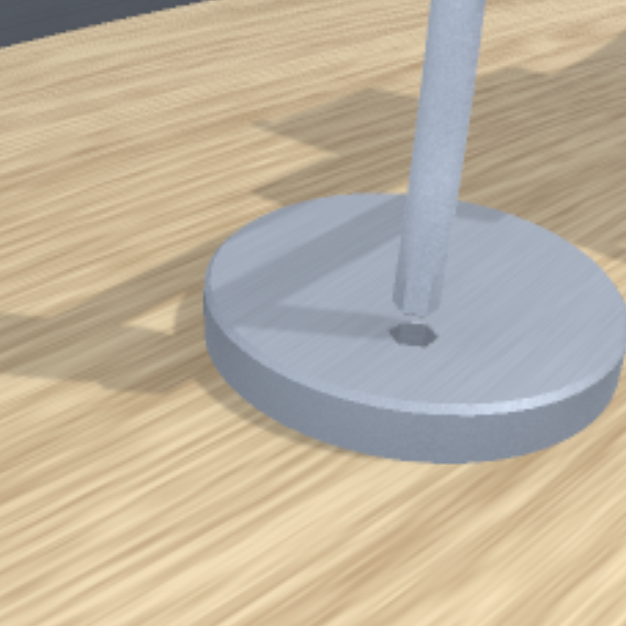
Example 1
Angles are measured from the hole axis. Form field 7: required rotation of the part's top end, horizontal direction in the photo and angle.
Left, 2°
